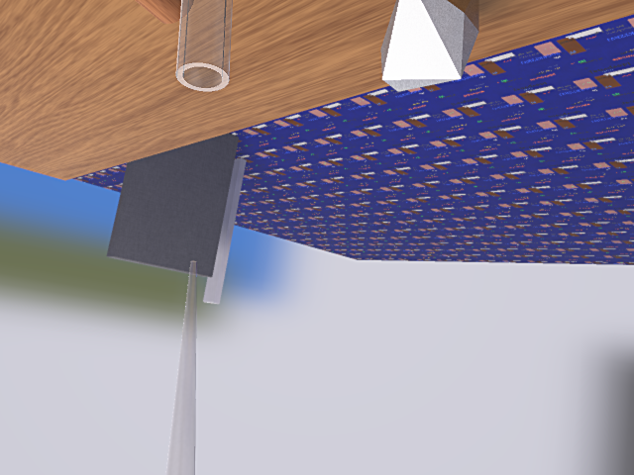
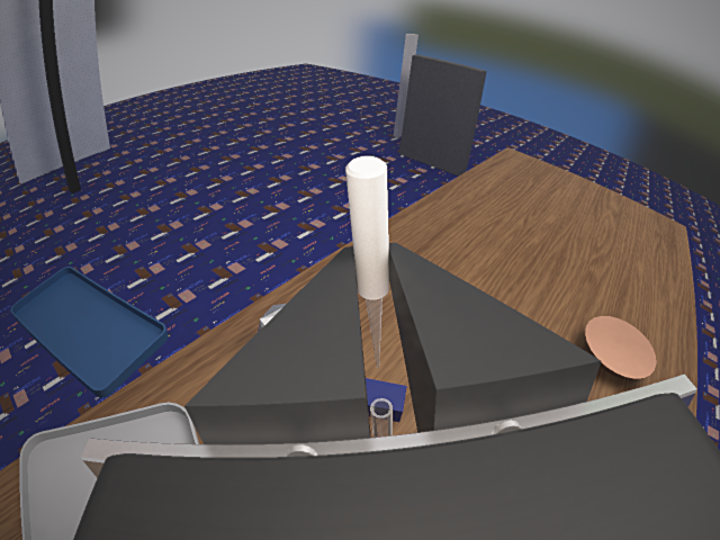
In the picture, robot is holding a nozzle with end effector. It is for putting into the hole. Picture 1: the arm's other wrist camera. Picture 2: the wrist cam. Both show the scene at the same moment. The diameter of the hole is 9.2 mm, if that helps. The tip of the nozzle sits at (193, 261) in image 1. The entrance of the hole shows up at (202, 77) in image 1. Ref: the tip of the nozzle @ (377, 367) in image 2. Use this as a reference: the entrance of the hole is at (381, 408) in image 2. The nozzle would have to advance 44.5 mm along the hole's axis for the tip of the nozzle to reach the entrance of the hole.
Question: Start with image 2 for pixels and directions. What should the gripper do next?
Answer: It's lined up and straight, so push it straight in.
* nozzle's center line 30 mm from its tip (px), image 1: (184, 410)
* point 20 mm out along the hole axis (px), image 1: (197, 156)
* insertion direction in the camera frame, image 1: [0.00, -0.96, 0.28]
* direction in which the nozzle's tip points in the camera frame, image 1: [0.00, -0.96, 0.28]
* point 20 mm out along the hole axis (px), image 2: (380, 391)
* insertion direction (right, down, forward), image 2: [0.07, 0.71, 0.70]
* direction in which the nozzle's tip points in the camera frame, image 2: [0.06, 0.71, 0.70]
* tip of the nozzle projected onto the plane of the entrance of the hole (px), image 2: (380, 409)
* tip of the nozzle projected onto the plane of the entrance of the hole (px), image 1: (204, 75)
